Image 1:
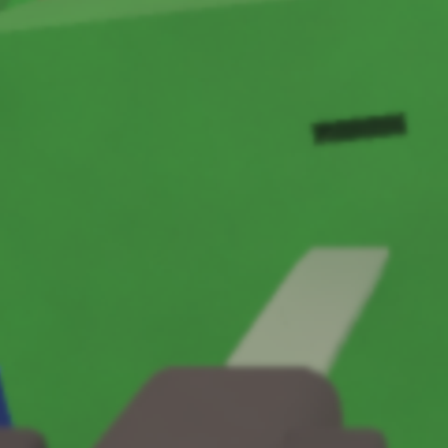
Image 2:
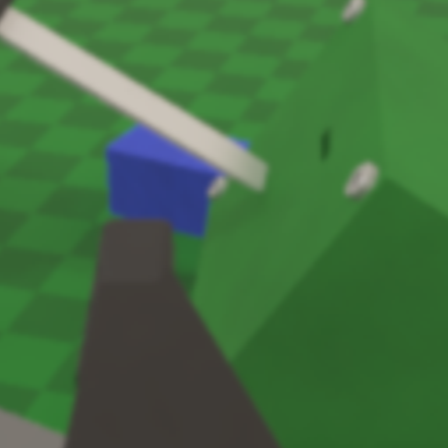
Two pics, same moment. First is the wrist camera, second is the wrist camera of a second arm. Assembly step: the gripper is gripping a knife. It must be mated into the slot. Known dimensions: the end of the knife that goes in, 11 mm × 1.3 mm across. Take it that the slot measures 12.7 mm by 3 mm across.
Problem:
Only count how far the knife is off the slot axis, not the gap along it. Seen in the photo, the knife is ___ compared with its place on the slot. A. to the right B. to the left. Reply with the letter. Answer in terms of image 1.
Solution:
B
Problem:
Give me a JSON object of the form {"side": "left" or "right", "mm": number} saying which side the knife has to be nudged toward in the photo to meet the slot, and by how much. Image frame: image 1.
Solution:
{"side": "right", "mm": 1.3}
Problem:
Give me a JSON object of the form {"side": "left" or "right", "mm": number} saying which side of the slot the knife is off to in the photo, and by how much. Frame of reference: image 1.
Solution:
{"side": "left", "mm": 1.3}
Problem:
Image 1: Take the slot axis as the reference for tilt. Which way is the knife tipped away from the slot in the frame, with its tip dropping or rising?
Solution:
rising
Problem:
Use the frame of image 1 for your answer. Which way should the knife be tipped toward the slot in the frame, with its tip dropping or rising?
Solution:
dropping
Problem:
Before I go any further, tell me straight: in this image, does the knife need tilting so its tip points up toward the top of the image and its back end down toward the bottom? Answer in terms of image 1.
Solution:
No
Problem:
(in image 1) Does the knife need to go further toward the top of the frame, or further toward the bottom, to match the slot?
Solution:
Further toward the top
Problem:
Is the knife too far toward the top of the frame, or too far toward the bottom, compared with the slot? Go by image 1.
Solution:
Too far toward the bottom
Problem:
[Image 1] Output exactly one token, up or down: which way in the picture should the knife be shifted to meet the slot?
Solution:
up
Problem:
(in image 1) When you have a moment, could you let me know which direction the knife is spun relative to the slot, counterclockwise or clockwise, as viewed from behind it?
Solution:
Clockwise
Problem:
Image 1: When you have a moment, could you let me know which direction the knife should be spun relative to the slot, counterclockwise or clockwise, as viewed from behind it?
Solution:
Counterclockwise
